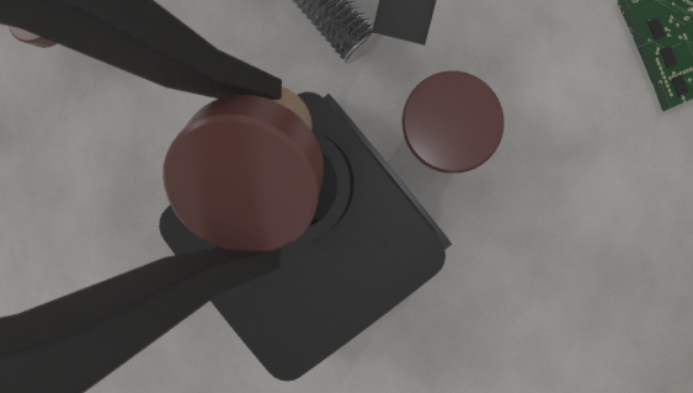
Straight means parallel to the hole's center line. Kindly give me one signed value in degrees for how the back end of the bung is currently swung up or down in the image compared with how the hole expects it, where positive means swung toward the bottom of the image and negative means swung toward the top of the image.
+29.3°

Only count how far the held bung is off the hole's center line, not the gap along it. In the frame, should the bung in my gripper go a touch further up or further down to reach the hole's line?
down

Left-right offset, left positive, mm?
5.1 mm
